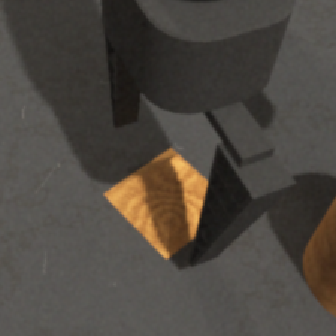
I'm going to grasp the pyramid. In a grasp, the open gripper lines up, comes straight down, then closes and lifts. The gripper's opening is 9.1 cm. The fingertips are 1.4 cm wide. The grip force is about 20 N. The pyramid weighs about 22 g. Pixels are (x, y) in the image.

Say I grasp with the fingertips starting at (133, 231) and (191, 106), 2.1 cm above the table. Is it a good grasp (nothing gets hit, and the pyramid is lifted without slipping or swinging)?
No
